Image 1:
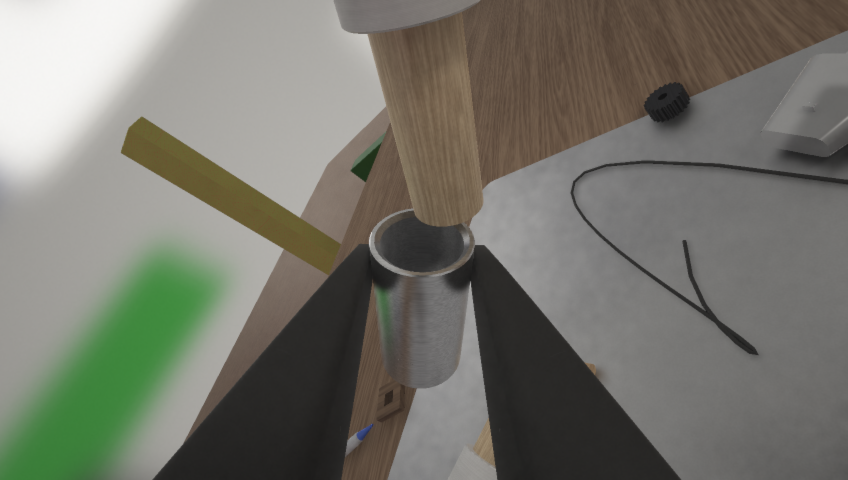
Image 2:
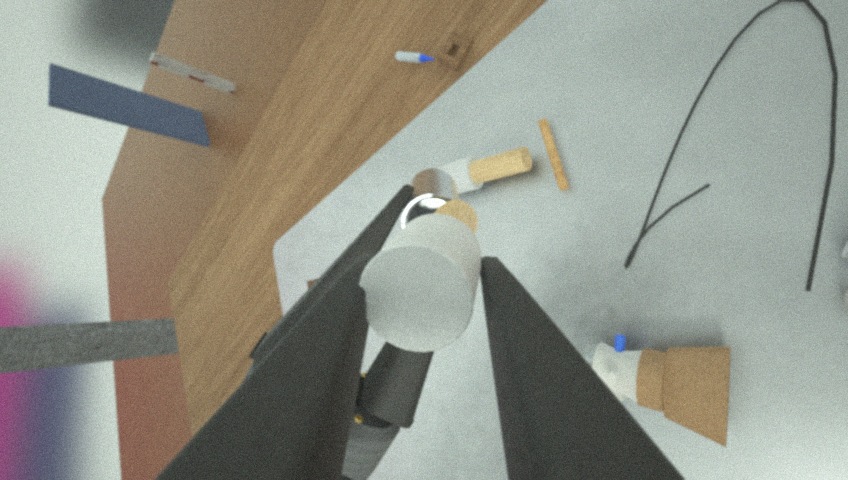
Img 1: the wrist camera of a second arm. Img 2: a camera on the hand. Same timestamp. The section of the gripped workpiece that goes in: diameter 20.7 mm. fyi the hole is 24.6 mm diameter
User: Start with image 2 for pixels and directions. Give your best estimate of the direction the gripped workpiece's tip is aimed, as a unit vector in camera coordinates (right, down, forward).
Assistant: [0.20, -0.28, 0.94]

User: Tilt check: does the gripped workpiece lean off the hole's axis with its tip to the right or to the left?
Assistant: Right

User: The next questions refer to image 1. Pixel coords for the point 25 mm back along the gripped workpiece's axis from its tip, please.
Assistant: (433, 125)

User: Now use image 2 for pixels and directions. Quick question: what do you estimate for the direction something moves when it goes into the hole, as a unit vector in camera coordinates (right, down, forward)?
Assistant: [0.02, -0.38, 0.93]

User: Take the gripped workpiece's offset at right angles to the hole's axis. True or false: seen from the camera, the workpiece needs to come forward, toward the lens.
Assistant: False

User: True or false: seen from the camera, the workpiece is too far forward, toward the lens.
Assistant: True

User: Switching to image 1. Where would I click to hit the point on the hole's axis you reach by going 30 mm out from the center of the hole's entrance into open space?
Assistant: (423, 142)

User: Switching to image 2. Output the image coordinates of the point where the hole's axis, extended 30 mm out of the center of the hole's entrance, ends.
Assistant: (432, 248)

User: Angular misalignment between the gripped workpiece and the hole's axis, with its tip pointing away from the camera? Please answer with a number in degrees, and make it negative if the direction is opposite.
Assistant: +7

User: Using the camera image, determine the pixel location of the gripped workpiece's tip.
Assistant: (455, 221)

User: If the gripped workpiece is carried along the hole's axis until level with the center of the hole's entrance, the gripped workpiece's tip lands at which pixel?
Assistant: (455, 217)

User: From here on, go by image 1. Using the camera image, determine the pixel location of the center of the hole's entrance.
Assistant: (422, 238)

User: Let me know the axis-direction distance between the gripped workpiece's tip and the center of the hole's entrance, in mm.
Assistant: 6

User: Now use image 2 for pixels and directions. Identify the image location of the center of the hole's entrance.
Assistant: (432, 224)

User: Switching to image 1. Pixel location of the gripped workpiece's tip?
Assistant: (448, 203)

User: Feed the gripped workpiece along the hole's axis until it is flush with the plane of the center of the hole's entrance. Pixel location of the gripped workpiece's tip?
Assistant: (447, 220)

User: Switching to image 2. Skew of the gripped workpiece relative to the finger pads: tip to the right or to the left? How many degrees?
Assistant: 10 degrees right

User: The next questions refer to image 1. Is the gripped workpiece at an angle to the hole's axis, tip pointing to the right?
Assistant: Yes

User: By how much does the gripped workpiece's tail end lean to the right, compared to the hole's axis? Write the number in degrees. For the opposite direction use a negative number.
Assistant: -12
